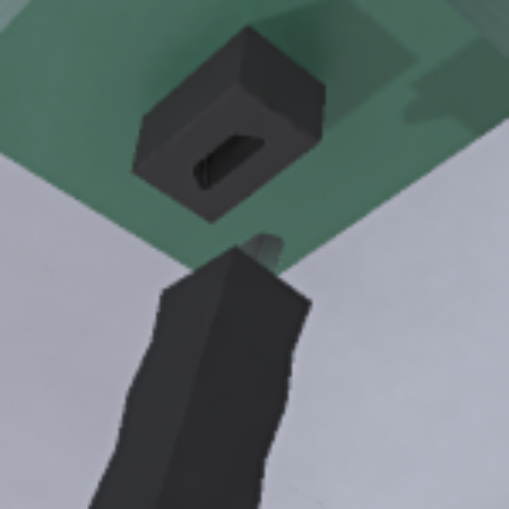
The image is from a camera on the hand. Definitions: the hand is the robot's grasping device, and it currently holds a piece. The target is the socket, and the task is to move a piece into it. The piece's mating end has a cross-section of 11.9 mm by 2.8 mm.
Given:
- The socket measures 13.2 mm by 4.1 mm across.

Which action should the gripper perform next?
Tilt the piece's tail end 7° right and 3° toward the camera, pivoting on its leading end. Move the piece 0.51 cm left and 0.63 cm toward the camera. Then push it straight in.
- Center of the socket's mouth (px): [224, 159]
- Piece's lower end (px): [250, 247]
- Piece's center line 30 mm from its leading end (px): [195, 435]
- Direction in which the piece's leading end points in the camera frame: [0.15, -0.84, 0.52]
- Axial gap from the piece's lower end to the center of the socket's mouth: 0.89 cm
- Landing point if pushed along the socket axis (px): [257, 199]
